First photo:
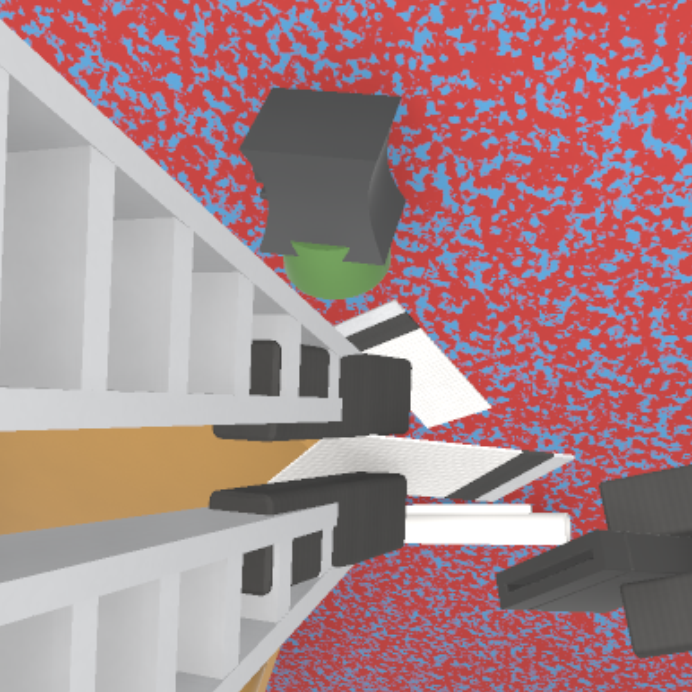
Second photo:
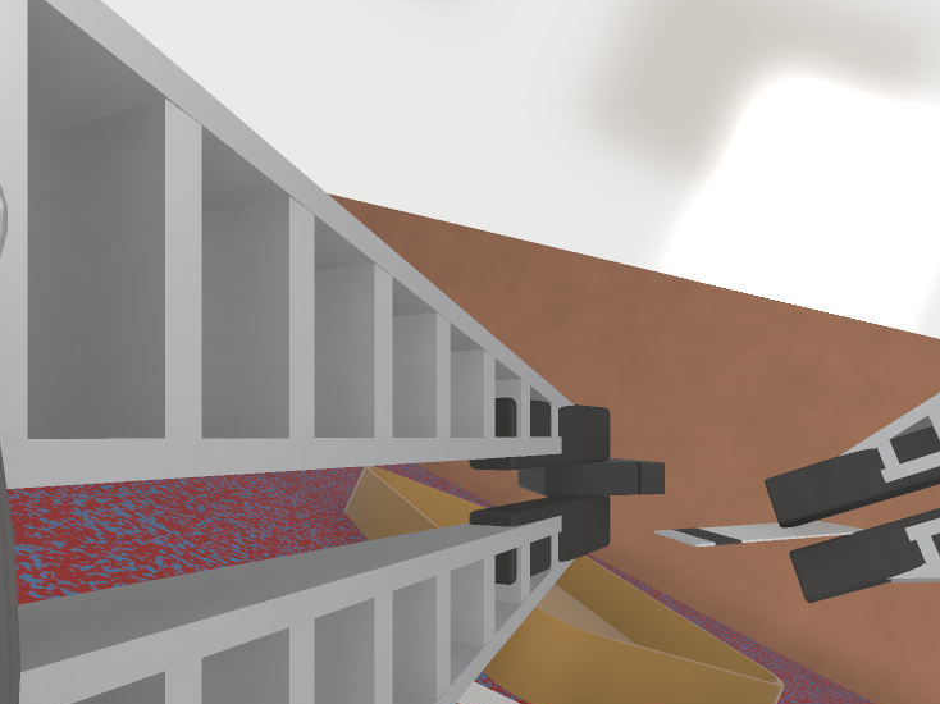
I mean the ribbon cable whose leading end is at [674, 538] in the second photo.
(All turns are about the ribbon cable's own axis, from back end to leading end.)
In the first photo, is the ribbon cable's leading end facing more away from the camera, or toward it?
Away
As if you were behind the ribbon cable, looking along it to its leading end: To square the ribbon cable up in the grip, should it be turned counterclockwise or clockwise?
Clockwise
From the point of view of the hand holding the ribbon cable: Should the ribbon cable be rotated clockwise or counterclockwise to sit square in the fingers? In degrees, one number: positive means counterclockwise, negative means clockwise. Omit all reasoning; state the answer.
-25
